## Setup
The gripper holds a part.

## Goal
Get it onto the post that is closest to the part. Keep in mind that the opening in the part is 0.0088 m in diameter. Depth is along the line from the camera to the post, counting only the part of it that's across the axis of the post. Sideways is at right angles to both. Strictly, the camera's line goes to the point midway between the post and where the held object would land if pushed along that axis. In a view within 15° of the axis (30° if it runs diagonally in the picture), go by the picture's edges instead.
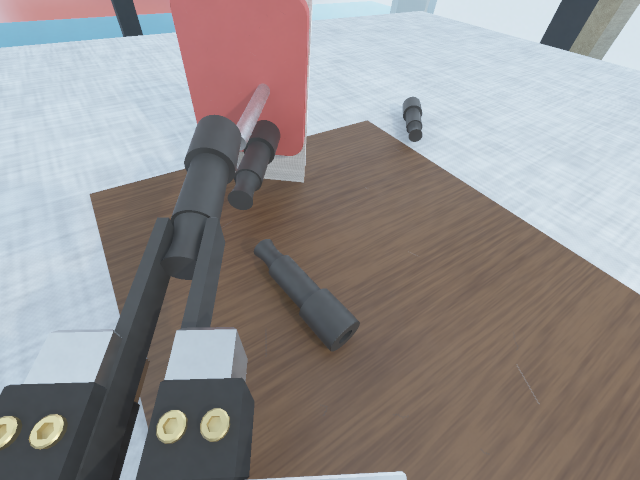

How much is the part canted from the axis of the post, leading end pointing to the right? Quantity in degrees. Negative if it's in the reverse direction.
-9

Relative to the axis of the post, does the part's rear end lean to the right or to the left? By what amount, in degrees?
9° right

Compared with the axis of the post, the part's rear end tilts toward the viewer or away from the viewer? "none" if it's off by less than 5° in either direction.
none

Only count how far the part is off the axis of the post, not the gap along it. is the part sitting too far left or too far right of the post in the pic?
too far left

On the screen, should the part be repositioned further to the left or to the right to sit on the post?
It should be repositioned further to the right.
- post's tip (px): (237, 142)
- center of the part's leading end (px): (219, 134)
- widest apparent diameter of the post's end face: 18 px
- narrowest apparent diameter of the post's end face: 14 px
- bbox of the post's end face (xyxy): [228, 134, 246, 150]
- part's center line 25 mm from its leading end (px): (209, 170)
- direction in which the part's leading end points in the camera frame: [-0.04, -0.78, 0.62]
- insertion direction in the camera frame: [0.07, -0.72, 0.69]
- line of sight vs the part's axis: 35°
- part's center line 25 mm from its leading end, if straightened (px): (200, 165)
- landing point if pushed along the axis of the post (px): (220, 133)
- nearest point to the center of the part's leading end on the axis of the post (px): (236, 144)
